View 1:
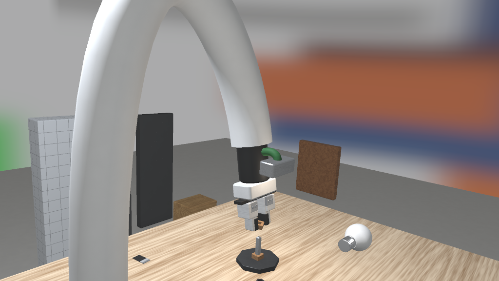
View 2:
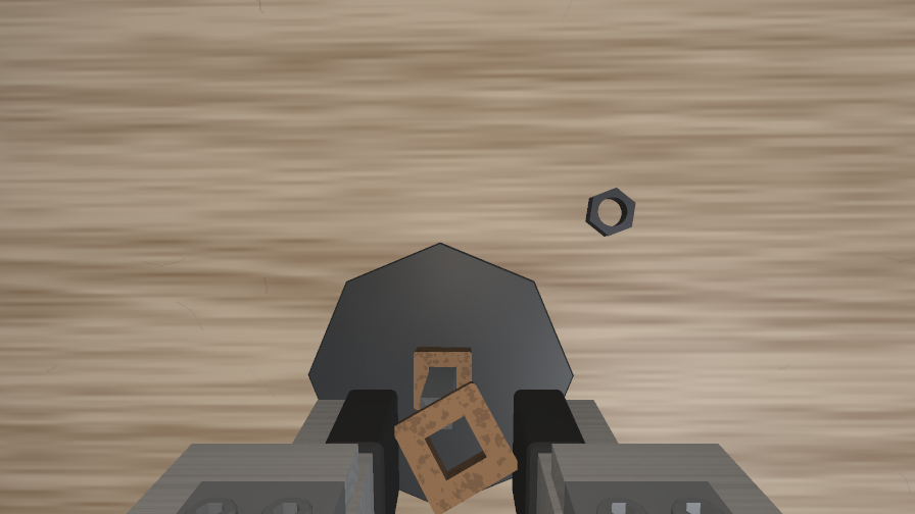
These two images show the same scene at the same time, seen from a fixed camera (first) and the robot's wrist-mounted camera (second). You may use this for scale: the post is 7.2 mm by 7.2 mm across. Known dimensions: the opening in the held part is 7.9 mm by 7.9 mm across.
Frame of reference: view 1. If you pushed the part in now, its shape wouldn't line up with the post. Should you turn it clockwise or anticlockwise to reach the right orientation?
Turn it clockwise.

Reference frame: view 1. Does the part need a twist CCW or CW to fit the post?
It needs a 29° twist CW.

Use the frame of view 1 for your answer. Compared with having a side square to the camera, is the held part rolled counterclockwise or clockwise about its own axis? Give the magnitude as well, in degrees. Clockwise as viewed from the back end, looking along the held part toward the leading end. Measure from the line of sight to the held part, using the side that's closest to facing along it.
Unclear from this view: somewhere between 24° clockwise and 27° counterclockwise. I'd look again from closer, or from another side.

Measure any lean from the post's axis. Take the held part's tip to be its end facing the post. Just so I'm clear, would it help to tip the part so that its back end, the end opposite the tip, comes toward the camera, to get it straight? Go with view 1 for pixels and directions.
No

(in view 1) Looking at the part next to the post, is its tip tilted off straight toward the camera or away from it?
Its tip is tilted off away from the camera.

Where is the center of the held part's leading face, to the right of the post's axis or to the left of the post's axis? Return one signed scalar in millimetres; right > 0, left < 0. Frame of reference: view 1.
-2.0

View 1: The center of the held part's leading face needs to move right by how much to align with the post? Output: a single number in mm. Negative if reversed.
2.0

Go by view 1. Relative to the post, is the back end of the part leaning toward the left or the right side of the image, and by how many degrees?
Toward the right side, 8 degrees

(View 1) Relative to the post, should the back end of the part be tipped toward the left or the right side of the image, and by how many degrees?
Toward the left side, 8 degrees

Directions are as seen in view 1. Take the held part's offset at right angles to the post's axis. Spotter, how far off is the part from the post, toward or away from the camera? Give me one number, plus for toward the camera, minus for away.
+4.8 mm

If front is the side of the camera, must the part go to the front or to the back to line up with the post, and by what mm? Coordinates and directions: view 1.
To the back, 4.8 mm.

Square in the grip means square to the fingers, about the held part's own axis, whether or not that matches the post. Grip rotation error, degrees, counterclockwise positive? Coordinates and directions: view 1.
+29°

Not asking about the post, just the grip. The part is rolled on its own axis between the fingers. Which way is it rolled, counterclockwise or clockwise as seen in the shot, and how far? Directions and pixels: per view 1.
Counterclockwise, 29°

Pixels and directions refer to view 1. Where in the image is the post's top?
[258, 236]

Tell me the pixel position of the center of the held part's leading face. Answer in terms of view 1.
[258, 226]

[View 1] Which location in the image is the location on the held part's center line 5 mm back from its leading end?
[258, 224]

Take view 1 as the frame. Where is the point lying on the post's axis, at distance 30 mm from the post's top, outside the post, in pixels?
[259, 221]

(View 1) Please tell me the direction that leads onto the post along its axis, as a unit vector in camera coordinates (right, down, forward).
[-0.05, 0.98, 0.19]

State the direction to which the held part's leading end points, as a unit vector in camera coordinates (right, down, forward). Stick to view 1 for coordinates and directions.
[-0.17, 0.93, 0.32]

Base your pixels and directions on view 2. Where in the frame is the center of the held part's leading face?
[455, 441]

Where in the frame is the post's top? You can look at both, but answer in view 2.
[435, 415]

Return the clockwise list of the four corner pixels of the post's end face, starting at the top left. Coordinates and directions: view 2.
[427, 407], [444, 407], [444, 424], [427, 424]

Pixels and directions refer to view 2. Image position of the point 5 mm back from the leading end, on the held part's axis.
[455, 445]

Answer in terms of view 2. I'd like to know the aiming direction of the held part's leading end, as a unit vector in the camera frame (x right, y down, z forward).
[0.00, 0.17, 0.99]

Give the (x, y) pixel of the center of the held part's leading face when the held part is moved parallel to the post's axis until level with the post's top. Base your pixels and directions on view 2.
[457, 409]

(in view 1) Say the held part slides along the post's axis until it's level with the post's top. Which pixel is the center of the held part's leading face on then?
[257, 237]

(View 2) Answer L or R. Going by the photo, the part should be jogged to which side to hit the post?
L

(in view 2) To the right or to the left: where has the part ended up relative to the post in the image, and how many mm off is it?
To the right, 4.7 mm
